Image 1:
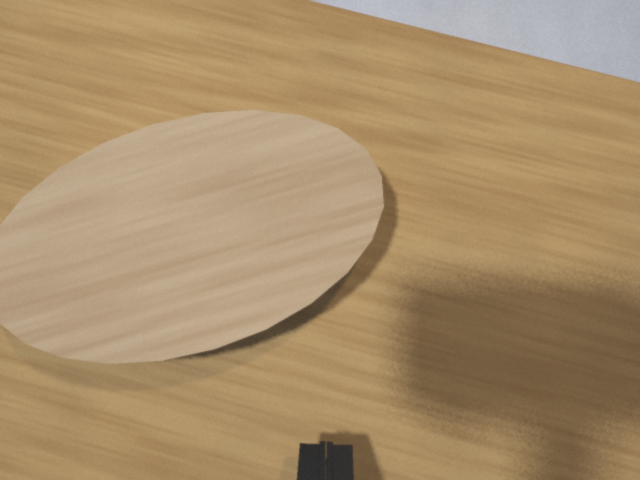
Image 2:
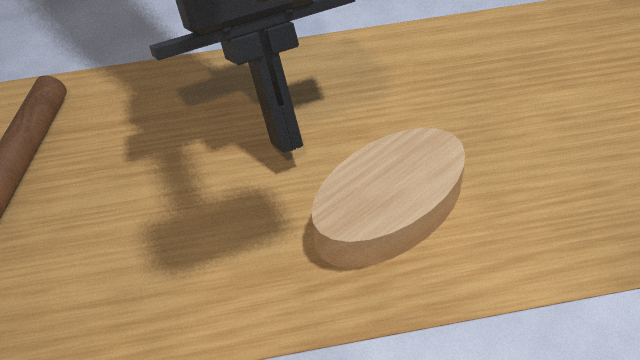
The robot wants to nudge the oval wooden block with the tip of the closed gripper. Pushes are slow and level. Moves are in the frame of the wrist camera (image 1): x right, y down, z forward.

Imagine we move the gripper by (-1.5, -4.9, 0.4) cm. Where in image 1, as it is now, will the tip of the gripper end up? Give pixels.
(265, 270)

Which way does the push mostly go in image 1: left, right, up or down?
up

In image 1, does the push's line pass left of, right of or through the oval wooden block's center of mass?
Right of it

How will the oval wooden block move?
It slides, and turns counterclockwise by about 20° (seen from above).
